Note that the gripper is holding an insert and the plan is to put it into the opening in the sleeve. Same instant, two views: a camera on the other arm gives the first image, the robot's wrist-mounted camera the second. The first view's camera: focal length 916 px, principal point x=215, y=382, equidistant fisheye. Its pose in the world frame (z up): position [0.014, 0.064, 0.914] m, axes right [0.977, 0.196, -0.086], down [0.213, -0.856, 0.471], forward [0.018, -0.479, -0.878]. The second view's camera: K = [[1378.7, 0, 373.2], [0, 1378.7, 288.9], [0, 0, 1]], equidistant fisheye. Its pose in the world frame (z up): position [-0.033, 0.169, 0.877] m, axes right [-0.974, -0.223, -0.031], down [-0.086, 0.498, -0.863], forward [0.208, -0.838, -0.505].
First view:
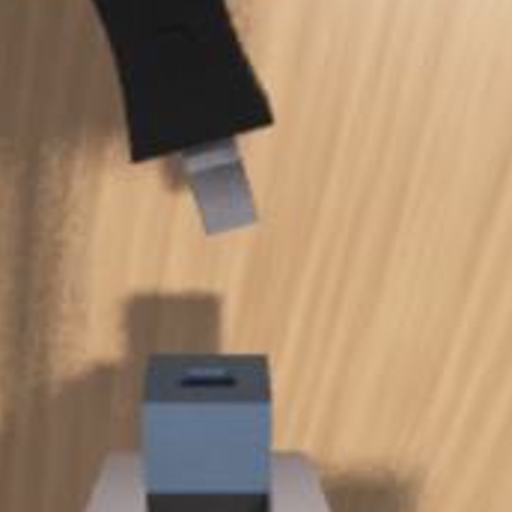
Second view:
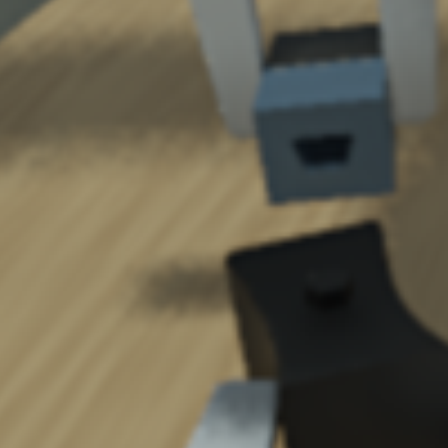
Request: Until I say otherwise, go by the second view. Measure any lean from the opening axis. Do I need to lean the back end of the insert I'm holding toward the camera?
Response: No.
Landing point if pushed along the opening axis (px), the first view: x=231, y=367
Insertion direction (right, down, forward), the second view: [0.03, -0.50, 0.86]
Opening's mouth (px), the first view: x=207, y=377
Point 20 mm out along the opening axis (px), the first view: x=207, y=248
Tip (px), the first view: x=232, y=224
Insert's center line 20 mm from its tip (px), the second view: x=323, y=325
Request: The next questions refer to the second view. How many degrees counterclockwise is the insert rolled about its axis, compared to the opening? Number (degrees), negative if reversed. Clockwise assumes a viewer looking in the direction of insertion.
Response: 0
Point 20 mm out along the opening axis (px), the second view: x=314, y=218
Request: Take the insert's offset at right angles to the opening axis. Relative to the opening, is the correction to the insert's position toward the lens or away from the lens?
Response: Toward the lens
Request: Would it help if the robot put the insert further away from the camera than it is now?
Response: No
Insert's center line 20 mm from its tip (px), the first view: x=191, y=88
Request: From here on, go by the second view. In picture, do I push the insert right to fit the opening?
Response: Yes
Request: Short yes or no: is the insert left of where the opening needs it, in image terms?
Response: Yes
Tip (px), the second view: x=289, y=251
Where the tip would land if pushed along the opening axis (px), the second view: x=302, y=175
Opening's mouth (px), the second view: x=324, y=152
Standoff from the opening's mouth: 22.5 mm
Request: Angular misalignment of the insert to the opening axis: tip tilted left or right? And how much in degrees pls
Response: 15° left
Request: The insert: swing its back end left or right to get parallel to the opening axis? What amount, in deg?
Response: 15° left
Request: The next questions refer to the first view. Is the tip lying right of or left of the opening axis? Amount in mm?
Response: 3.5 mm right
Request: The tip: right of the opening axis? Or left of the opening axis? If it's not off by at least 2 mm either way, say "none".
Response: Right
